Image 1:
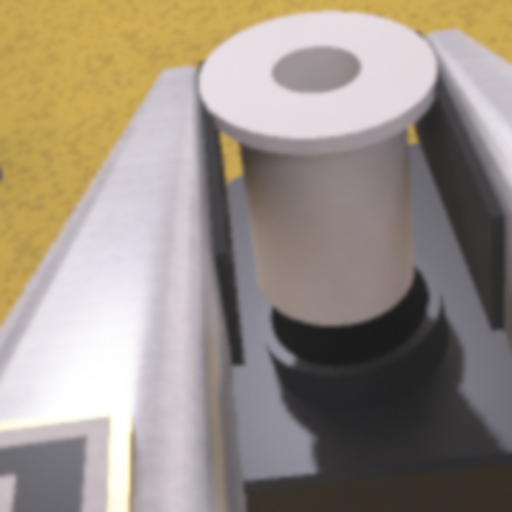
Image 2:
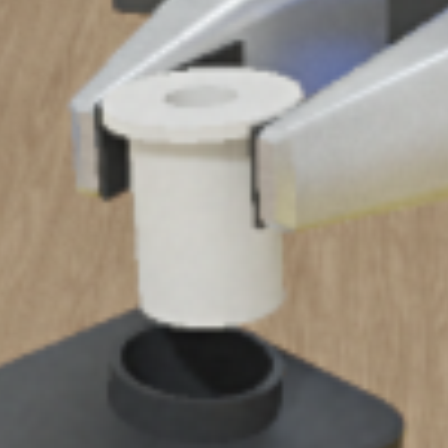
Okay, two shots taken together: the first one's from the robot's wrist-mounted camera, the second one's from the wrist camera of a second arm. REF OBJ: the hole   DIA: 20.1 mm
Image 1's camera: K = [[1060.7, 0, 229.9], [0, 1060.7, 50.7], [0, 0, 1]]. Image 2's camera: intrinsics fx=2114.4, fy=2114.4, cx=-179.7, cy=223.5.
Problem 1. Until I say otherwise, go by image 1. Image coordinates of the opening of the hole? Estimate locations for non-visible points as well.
(348, 304)
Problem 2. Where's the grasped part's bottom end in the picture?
(334, 268)
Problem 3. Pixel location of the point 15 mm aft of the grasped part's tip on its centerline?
(325, 166)
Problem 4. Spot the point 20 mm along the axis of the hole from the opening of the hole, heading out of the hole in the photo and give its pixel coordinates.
(312, 178)
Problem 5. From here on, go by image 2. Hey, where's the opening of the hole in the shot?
(196, 359)
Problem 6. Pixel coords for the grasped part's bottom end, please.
(211, 299)
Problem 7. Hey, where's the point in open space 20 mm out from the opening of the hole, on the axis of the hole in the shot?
(204, 224)
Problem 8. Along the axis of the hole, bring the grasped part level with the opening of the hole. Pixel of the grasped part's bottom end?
(208, 353)
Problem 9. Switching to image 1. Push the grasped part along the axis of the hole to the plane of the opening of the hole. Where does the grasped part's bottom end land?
(349, 317)
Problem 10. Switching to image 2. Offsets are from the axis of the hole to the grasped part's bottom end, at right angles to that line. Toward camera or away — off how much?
1.8 mm away from the camera.
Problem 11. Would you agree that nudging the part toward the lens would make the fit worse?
No
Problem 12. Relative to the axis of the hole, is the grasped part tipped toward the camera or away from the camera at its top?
Away
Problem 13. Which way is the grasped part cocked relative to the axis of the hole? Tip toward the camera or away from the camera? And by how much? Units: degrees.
6° toward
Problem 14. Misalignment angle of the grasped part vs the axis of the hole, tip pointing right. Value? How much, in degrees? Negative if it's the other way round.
6
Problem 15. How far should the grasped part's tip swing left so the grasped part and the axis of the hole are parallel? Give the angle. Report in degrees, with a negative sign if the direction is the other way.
6
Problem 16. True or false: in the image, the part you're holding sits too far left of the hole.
False
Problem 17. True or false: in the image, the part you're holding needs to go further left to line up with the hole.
True
